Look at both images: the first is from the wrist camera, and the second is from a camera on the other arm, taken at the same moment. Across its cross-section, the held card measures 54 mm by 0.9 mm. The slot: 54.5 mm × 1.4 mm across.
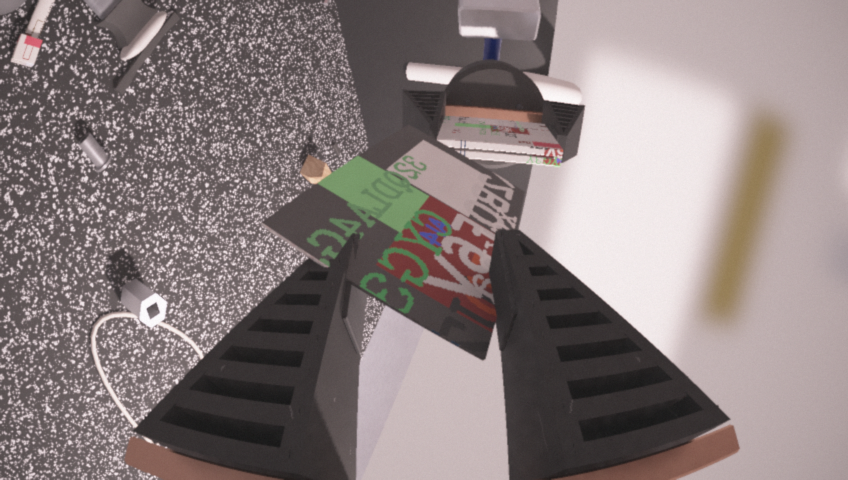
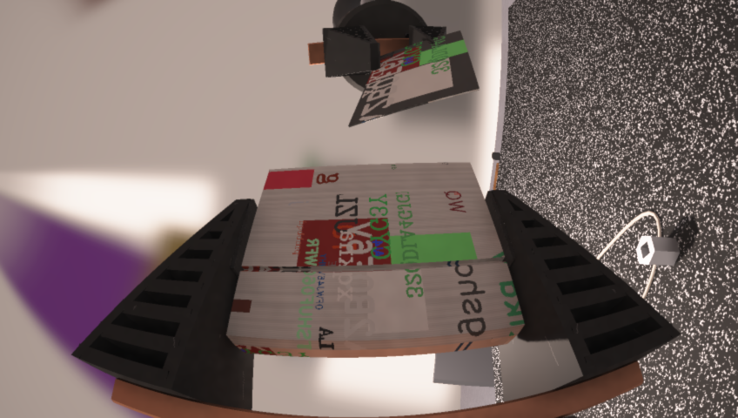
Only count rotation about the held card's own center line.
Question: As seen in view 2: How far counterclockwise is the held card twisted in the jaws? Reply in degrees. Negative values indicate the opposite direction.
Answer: 26
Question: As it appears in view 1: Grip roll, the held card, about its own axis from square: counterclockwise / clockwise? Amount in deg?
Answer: clockwise, 26 degrees
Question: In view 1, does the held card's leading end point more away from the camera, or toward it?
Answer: away
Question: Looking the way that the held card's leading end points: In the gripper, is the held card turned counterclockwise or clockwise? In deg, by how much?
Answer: clockwise, 26 degrees
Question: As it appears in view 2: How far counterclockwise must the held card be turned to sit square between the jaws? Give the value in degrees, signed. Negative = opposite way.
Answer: -26
